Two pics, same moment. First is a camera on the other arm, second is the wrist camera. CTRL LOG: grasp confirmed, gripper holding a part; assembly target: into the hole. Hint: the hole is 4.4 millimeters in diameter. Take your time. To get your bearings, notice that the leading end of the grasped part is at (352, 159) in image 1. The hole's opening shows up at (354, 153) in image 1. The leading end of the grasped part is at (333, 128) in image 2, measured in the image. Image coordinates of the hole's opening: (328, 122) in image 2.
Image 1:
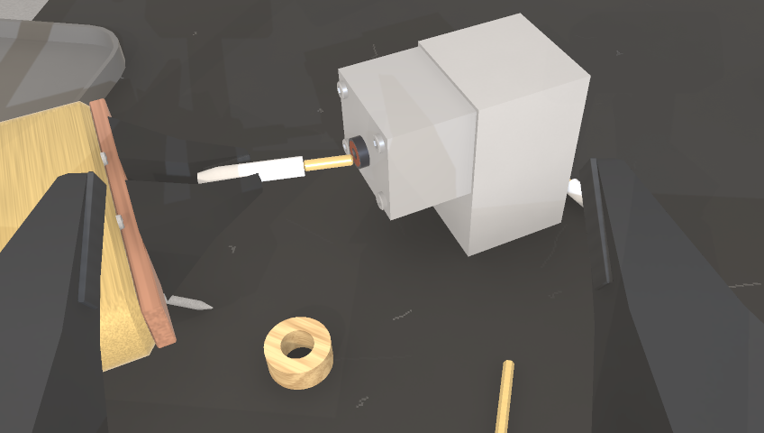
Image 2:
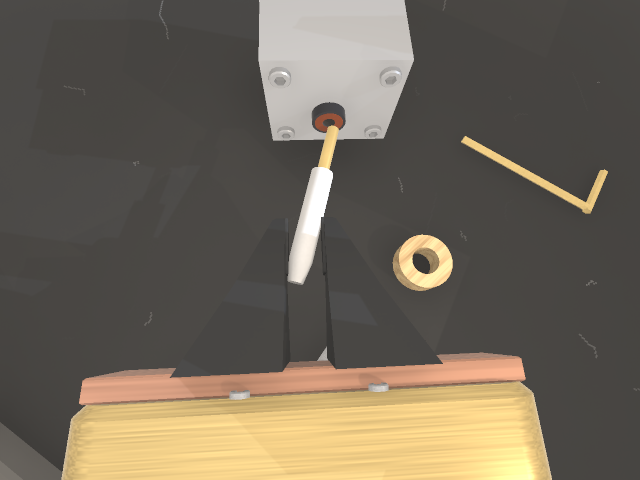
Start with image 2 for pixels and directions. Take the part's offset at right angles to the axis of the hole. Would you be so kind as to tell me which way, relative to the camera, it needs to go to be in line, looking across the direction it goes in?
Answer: Toward the camera
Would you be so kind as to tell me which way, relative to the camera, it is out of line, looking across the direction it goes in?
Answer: Away from the camera
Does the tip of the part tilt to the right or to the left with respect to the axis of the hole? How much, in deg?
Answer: right, 15°
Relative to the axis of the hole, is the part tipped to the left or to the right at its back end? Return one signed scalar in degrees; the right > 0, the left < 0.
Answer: -15
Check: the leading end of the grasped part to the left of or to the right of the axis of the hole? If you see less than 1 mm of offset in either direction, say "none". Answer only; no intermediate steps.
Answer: right
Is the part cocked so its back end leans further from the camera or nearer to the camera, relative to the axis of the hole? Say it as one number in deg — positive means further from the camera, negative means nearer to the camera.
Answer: -1
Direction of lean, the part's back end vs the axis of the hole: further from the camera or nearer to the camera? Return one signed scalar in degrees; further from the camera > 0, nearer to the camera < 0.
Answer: -1
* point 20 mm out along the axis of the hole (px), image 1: (302, 169)
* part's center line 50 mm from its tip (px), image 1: (214, 177)
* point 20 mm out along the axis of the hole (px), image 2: (332, 174)
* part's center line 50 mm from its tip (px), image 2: (299, 264)
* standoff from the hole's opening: 1 mm
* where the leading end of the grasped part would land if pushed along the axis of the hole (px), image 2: (333, 124)
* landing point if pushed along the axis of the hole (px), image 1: (356, 158)
